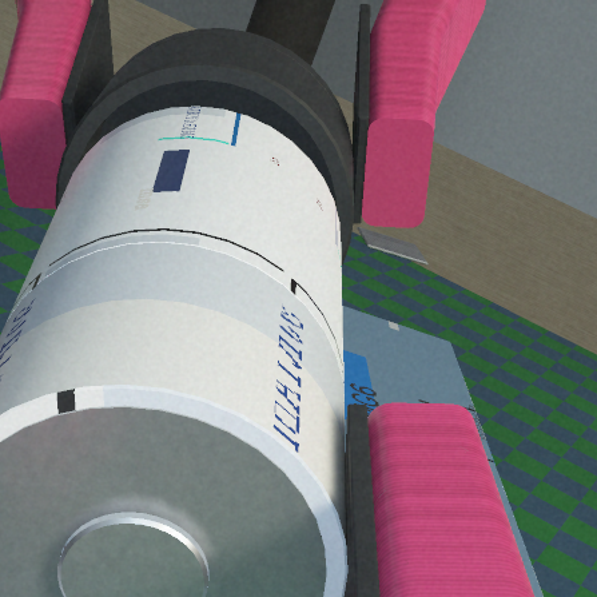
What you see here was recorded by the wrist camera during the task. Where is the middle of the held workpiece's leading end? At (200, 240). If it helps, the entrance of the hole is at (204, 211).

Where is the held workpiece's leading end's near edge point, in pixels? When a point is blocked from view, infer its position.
(241, 112)
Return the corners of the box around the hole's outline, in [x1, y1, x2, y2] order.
[73, 80, 335, 332]
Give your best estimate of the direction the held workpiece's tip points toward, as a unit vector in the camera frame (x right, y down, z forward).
[0.00, -0.50, 0.87]
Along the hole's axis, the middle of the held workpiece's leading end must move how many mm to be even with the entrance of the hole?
19.8 mm
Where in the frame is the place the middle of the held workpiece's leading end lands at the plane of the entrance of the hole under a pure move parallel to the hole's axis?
(216, 190)
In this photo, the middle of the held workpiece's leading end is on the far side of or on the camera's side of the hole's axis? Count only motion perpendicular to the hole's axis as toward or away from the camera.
Camera's side
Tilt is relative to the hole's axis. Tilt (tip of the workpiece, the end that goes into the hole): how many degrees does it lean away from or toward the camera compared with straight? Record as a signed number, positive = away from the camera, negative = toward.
-5°
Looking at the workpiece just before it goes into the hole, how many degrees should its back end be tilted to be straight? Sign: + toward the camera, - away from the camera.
+5°
